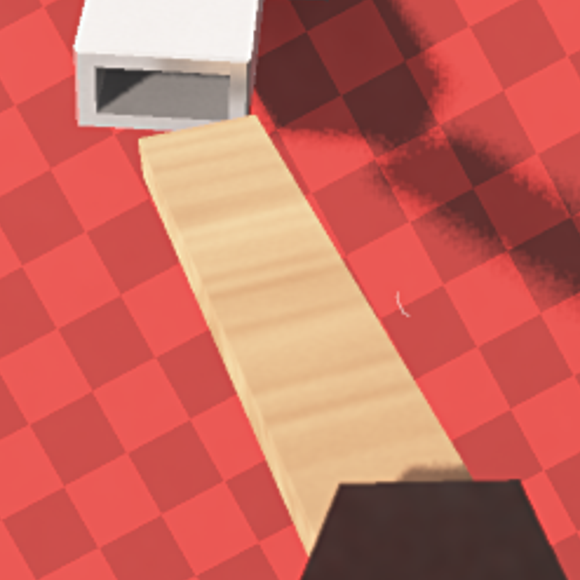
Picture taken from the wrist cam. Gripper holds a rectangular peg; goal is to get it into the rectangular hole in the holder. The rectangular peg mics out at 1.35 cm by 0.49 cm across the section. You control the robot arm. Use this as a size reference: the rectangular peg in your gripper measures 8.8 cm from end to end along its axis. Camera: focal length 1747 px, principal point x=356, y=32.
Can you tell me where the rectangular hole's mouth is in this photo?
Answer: x=162, y=94
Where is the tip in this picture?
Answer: x=199, y=145
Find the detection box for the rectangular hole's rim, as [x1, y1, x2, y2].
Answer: [94, 66, 229, 121]
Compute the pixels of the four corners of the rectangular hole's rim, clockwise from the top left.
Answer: x=94, y=66, x=229, y=75, x=228, y=121, x=96, y=113
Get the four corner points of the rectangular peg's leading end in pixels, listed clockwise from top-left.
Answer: x=138, y=138, x=255, y=114, x=259, y=152, x=143, y=176
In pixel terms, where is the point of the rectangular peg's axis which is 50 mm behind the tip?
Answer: x=327, y=395
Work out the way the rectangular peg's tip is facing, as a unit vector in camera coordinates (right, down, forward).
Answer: [-0.30, -0.38, 0.87]
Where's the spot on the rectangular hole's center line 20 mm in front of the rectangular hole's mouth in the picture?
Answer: x=141, y=210
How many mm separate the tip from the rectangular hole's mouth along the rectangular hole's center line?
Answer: 6.1 mm
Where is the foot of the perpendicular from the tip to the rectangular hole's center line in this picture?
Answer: x=156, y=127
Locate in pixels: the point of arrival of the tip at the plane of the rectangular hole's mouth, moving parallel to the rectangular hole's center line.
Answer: x=204, y=111
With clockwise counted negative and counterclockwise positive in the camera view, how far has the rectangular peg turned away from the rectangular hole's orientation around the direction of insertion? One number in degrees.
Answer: +6°
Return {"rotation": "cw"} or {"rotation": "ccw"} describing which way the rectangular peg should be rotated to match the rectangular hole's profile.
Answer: {"rotation": "cw"}
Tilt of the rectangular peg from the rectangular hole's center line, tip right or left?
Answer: Left
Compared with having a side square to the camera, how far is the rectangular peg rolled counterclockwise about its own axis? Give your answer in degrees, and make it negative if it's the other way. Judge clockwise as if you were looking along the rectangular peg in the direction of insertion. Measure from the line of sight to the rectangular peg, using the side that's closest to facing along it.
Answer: -18
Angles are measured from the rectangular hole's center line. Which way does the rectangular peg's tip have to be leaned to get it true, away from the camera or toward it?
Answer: Toward
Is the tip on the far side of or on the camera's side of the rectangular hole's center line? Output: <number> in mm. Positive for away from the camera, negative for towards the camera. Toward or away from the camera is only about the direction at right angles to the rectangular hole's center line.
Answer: +1.6
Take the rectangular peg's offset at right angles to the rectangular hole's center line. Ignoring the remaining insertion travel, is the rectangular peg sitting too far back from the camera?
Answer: Yes.
